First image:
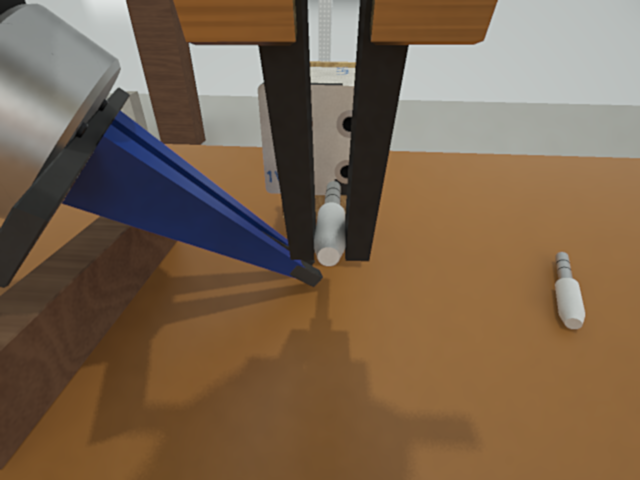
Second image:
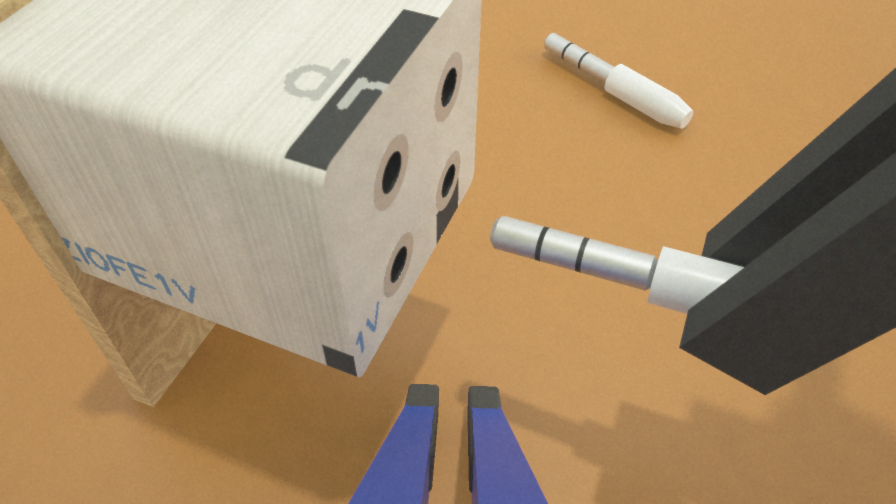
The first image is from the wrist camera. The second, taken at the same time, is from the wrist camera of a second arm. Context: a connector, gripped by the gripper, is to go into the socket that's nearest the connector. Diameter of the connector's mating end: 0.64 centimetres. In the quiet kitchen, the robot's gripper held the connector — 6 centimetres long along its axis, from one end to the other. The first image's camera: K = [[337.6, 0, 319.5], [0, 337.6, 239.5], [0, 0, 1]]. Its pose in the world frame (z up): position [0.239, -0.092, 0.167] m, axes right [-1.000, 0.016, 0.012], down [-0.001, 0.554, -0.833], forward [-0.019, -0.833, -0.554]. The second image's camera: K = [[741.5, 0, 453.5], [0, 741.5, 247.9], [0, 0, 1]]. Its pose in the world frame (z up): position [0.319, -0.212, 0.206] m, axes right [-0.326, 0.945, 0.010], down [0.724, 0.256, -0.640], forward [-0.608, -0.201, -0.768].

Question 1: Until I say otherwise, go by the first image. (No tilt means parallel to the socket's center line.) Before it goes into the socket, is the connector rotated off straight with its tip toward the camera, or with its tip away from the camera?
It's rotated with its tip away from the camera.
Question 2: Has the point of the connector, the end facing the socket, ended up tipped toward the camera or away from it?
Away from it
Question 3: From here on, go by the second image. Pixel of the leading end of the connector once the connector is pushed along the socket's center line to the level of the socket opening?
(435, 212)
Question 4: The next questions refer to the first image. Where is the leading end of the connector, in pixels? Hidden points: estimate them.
(333, 187)
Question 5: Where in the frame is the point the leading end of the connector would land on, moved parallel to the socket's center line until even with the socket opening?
(333, 176)
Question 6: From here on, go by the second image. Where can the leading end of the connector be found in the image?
(494, 230)
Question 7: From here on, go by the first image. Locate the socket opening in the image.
(347, 171)
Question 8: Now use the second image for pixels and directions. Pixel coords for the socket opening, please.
(448, 180)
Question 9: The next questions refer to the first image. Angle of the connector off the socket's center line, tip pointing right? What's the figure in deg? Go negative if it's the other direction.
1
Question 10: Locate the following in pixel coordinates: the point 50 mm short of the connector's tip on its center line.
(329, 241)
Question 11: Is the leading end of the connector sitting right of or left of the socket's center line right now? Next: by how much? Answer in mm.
Left, 6 mm
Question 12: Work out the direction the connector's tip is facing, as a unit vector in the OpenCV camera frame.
[0.06, -0.49, 0.87]
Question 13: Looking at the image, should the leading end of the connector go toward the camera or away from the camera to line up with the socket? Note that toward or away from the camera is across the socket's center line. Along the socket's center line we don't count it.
Toward
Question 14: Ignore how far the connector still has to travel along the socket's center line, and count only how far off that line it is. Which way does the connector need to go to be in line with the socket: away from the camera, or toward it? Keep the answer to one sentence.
It needs to go toward the camera.
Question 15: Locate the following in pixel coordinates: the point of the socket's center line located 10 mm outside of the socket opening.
(347, 180)
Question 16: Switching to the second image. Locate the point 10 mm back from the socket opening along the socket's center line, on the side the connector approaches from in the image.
(497, 195)
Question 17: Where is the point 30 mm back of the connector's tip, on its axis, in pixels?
(655, 274)
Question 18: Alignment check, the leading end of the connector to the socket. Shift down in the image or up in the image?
Up
